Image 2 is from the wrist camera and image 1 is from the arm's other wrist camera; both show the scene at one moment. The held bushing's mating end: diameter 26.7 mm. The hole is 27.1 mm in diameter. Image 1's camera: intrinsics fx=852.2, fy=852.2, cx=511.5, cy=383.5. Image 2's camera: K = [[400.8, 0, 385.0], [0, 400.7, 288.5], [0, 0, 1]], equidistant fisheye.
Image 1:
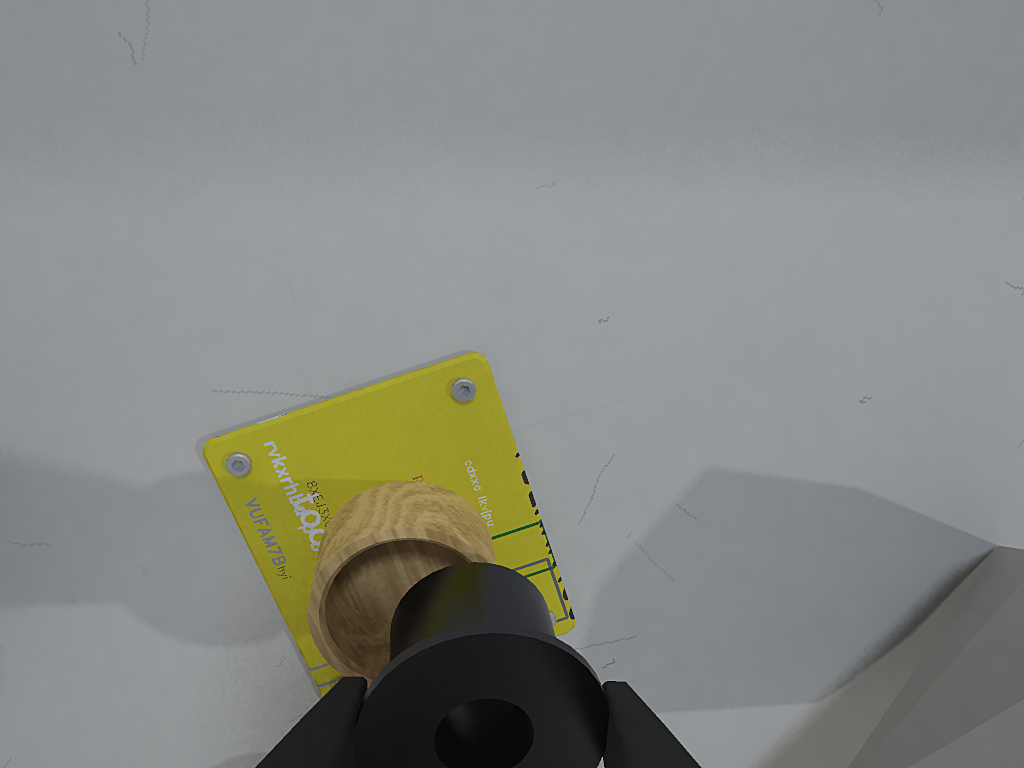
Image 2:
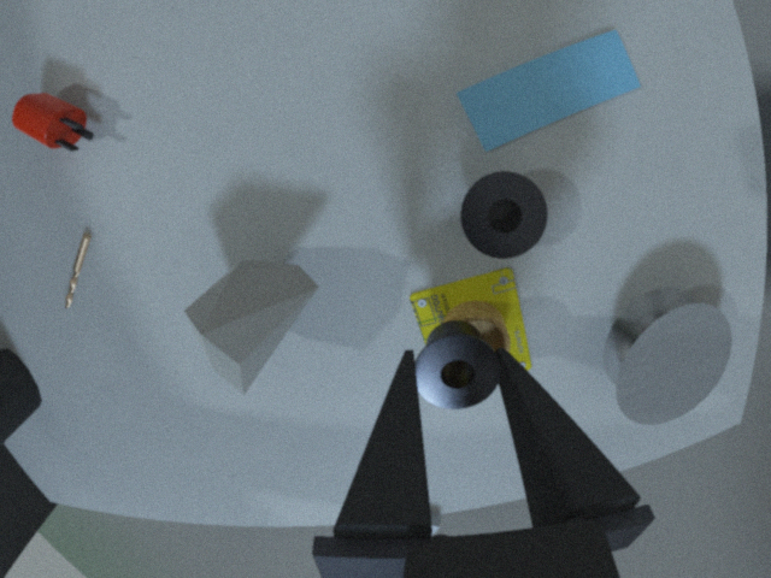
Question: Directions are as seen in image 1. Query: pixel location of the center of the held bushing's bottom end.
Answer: (471, 630)

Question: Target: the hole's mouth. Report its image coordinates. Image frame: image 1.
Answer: (406, 613)

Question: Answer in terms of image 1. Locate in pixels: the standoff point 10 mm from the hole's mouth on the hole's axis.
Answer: (406, 651)

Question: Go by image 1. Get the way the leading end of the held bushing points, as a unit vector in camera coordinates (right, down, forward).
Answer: [-0.12, -0.37, 0.92]

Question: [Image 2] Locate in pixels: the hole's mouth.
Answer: (476, 347)

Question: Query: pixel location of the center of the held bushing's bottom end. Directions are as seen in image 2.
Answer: (454, 346)

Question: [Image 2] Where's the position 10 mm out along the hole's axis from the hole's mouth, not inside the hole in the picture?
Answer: (478, 358)

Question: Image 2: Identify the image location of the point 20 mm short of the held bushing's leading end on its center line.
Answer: (456, 369)

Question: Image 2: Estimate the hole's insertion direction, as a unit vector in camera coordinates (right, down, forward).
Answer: [0.10, -0.39, 0.92]

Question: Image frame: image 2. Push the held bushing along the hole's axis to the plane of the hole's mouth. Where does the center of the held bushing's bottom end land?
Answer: (454, 343)

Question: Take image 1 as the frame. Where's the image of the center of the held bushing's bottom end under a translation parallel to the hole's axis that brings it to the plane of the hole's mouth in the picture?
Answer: (470, 620)

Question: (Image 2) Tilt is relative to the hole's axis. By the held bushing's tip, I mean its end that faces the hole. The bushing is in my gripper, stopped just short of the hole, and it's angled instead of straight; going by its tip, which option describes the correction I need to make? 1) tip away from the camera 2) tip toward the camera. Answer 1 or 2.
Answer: 2

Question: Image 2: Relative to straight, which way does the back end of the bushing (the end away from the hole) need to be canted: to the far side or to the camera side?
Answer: Far side

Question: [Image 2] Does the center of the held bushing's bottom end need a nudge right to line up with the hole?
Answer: Yes

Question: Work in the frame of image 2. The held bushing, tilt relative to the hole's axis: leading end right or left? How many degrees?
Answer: 0 degrees

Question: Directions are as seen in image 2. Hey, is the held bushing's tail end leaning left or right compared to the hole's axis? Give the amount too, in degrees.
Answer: 0 degrees

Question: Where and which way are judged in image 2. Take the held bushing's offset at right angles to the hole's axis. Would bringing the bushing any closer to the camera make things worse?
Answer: Yes

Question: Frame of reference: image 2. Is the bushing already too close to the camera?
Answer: Yes

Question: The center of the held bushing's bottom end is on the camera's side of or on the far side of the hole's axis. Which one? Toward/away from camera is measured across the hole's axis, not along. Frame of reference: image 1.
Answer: Far side

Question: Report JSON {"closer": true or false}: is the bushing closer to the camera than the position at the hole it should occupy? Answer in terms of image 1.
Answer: {"closer": false}
